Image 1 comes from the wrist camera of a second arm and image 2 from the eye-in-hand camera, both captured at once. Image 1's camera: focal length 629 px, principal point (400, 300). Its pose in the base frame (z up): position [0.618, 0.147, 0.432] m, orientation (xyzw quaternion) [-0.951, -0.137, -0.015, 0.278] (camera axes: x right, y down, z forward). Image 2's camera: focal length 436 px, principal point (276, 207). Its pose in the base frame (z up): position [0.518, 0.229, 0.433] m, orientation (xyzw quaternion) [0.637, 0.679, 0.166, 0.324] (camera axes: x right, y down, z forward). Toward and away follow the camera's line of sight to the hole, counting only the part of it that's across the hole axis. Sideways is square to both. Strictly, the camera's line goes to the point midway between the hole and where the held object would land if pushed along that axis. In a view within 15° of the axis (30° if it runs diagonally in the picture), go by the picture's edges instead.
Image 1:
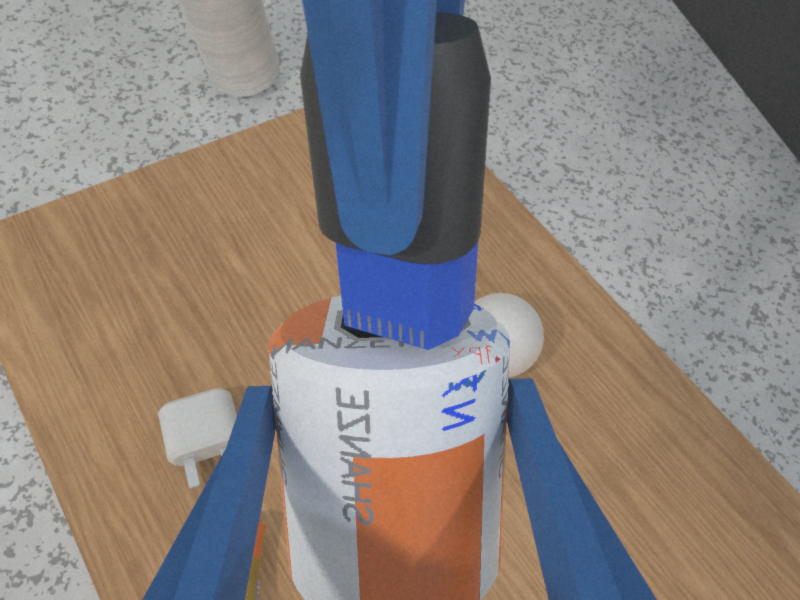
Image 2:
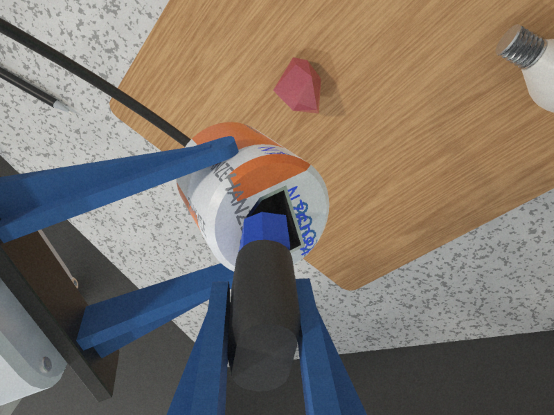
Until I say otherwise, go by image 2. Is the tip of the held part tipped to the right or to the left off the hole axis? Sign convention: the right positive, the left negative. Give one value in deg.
+19.1
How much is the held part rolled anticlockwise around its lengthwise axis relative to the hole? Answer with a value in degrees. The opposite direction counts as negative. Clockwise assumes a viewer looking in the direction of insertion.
-26.5
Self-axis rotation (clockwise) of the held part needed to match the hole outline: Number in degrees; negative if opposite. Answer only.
-26.5
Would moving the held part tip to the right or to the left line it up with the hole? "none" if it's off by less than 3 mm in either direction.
right
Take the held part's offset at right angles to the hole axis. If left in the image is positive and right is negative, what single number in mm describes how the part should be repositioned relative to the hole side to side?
-6.6 mm
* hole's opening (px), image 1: (402, 323)
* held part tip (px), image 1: (401, 315)
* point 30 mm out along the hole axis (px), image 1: (399, 150)
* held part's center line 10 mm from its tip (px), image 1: (399, 266)
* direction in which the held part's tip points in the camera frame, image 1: [0.02, 0.77, 0.64]
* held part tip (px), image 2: (260, 241)
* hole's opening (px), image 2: (275, 227)
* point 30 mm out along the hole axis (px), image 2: (319, 274)
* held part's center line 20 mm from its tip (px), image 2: (261, 282)
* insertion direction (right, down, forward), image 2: [-0.39, -0.37, 0.84]
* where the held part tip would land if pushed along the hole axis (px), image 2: (255, 235)
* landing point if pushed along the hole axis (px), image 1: (401, 338)
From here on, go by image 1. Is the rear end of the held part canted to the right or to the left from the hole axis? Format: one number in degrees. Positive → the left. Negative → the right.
+0.5
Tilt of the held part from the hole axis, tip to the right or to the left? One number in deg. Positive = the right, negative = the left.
+0.5
